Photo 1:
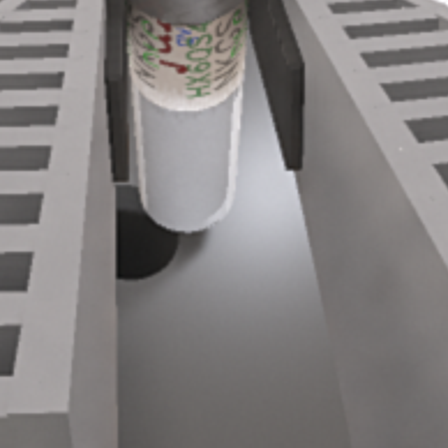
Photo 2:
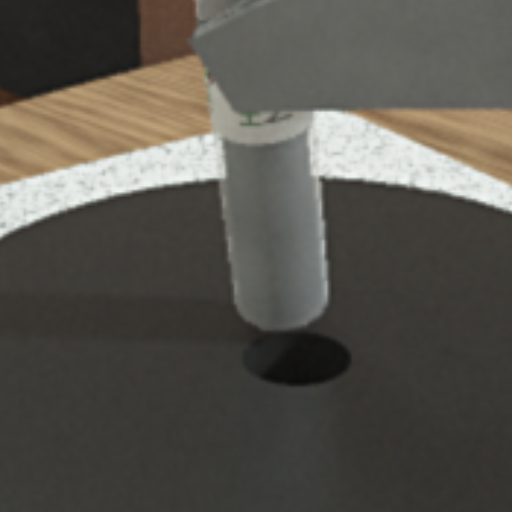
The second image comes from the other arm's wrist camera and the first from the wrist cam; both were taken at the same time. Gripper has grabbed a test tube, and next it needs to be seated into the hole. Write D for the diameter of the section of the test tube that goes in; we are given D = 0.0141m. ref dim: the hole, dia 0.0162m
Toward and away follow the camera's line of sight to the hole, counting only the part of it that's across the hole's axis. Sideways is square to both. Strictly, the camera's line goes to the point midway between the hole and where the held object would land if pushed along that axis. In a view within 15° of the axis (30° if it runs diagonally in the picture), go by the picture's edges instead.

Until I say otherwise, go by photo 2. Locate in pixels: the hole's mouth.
x=296, y=357
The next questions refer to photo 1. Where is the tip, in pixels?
x=187, y=193
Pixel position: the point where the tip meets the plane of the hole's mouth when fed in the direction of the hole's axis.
x=181, y=204
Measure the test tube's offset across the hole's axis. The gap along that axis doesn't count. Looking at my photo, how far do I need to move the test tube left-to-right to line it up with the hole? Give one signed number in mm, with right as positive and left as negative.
-5.7 mm
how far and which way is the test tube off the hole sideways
5.7 mm right
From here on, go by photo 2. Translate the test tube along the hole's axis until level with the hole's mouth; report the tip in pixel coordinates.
x=282, y=325
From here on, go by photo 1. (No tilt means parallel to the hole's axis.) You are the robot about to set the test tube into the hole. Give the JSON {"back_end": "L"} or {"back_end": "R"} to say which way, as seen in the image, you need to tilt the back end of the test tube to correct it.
{"back_end": "R"}
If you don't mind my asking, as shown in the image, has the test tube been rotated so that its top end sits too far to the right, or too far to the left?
Its top end sits 13° too far to the left.
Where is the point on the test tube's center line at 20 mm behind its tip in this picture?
x=187, y=123
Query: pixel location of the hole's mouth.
x=126, y=231
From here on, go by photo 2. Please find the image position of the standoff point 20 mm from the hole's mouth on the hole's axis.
x=298, y=234
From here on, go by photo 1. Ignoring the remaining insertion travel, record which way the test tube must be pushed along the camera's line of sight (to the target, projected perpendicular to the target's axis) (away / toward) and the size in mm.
Toward, 8.4 mm
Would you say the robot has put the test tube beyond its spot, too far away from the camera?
Yes
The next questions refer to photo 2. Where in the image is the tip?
x=282, y=303
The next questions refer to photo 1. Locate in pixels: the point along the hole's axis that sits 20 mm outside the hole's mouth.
x=155, y=167
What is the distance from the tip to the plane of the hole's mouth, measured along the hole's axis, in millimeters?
3.9
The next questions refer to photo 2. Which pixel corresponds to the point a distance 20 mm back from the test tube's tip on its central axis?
x=271, y=197
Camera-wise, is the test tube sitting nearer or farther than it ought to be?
farther
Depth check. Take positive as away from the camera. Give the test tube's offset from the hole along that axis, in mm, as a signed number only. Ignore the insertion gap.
+9.9
